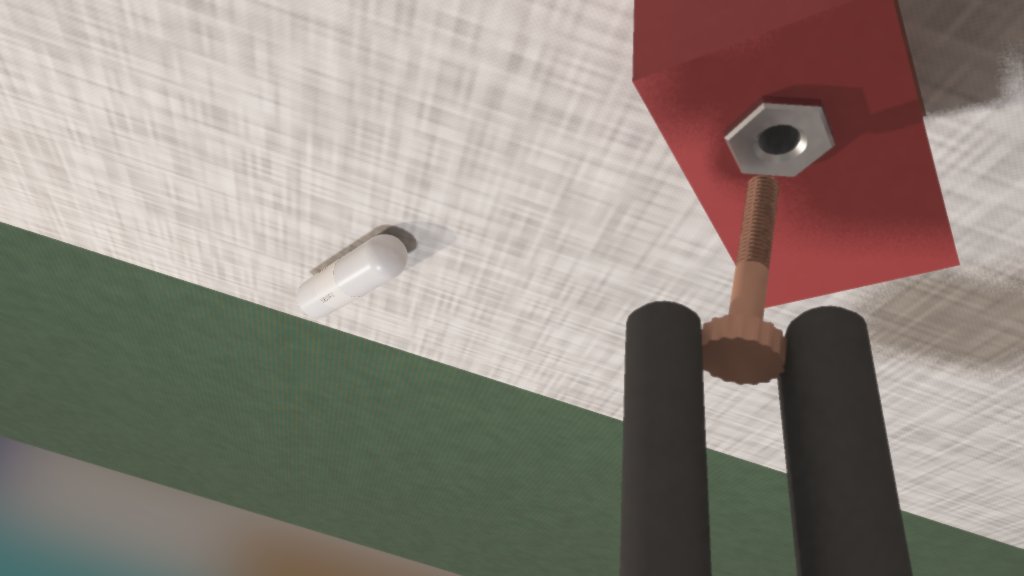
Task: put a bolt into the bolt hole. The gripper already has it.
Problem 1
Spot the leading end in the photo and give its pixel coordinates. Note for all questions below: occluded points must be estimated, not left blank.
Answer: (763, 185)
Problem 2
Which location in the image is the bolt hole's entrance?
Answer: (779, 143)
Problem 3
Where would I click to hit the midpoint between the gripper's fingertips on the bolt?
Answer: (739, 337)
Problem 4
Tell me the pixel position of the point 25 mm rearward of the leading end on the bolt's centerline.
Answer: (741, 347)
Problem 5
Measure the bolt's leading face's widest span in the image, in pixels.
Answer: 33 px
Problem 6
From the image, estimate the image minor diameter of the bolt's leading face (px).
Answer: 22 px
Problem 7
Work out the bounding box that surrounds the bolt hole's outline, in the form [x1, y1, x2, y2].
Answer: [758, 128, 801, 158]
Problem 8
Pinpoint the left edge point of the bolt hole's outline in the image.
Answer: (758, 147)
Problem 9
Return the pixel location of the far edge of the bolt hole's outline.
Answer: (781, 158)
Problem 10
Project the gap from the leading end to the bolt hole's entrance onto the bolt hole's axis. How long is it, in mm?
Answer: 3.2 mm
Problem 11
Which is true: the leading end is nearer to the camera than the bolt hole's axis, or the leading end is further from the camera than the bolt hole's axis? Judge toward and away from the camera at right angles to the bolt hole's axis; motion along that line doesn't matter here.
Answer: Further
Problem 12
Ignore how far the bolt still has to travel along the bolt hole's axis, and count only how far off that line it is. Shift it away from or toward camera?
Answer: Toward
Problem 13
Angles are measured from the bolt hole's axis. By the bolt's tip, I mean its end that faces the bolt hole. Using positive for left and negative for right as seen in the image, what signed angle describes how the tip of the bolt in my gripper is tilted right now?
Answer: -10°
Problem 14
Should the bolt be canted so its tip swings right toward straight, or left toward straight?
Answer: Left
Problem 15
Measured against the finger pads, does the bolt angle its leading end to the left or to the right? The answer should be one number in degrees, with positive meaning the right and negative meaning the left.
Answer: +10
